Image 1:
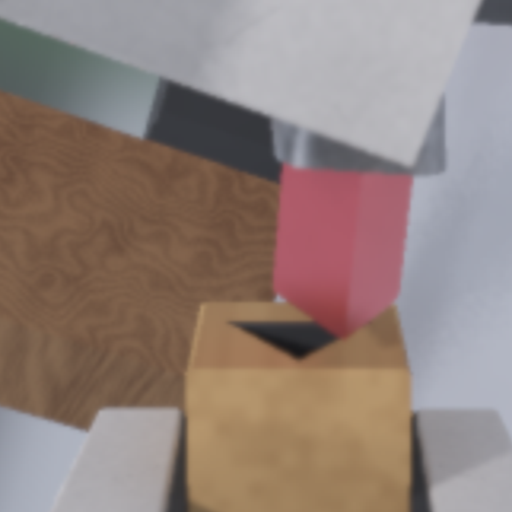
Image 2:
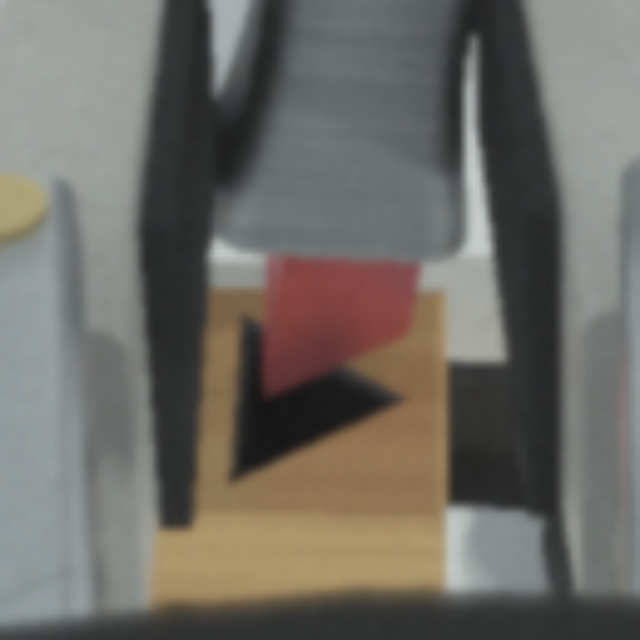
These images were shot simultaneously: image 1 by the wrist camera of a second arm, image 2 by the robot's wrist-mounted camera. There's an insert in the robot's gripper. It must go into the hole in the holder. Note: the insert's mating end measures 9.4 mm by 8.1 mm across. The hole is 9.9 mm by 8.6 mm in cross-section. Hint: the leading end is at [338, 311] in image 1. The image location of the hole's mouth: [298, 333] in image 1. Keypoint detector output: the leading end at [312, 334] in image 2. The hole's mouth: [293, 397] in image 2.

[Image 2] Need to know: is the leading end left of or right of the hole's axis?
right
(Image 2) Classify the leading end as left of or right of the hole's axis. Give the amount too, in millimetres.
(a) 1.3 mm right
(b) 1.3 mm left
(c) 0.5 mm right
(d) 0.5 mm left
a
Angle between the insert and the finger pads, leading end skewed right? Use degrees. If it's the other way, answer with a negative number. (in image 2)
-8
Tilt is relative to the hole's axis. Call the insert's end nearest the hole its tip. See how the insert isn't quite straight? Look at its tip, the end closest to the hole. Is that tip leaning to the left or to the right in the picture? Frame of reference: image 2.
Left
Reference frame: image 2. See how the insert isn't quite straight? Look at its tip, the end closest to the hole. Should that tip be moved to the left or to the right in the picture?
Right
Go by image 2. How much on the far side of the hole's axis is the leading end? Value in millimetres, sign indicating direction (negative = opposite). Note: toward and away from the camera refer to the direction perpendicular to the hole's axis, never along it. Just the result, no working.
2.8
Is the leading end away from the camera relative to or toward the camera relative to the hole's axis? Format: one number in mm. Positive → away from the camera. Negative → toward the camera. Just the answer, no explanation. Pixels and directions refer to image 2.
2.8
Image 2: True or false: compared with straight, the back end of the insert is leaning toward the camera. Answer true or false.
false
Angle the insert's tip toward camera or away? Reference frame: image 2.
away
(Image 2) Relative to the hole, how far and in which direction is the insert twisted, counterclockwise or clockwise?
It's twisted 3° counterclockwise.
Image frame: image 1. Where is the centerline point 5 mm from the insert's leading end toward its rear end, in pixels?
[345, 246]
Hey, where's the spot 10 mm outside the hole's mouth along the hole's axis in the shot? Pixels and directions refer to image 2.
[287, 290]
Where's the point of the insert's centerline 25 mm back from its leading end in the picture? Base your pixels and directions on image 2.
[362, 7]
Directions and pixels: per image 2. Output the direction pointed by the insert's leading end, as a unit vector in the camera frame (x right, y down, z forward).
[-0.11, 0.78, 0.62]
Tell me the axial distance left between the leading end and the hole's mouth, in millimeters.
2.0 mm
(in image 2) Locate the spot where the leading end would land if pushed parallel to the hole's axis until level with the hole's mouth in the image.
[313, 354]
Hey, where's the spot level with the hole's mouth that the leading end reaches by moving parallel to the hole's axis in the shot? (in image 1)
[338, 337]
